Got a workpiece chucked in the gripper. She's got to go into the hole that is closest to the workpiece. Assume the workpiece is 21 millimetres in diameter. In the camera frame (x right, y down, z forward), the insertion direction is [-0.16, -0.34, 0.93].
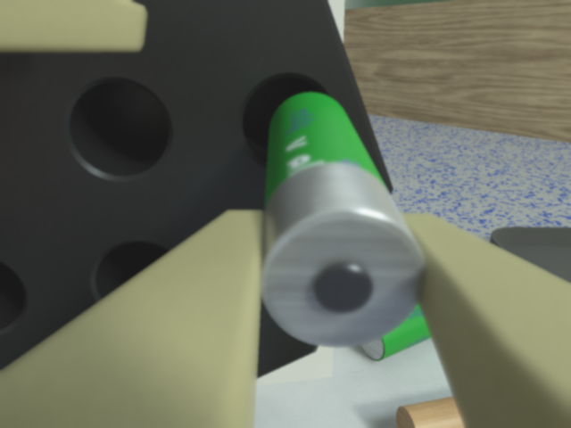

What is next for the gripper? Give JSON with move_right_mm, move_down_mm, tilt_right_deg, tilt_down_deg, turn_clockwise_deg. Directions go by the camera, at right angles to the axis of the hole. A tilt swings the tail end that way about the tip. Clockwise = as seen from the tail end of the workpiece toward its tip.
{"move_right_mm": -5.3, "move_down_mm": -2.0, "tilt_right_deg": 9, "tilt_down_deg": -5, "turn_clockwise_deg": 0}
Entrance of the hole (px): (288, 124)
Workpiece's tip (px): (309, 132)
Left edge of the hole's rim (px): (242, 125)
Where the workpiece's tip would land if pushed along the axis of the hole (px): (307, 131)
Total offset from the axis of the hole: 5.6 mm
